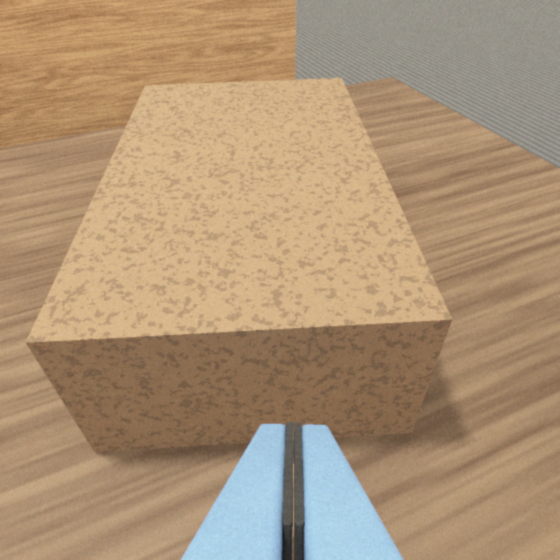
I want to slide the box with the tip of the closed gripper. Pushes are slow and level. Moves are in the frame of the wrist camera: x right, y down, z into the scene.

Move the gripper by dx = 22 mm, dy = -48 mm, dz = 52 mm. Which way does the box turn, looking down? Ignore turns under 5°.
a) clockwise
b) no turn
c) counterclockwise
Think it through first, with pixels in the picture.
The push goes from (293, 436) to (349, 258).
In the picture, it goes mostly up.
The center of mass is at (248, 219). Projected to the push's height, it's at (244, 170).
The push's line passes right of the center of mass.
Pushing up, right of the center of mass, turns it counterclockwise.
Answer: c
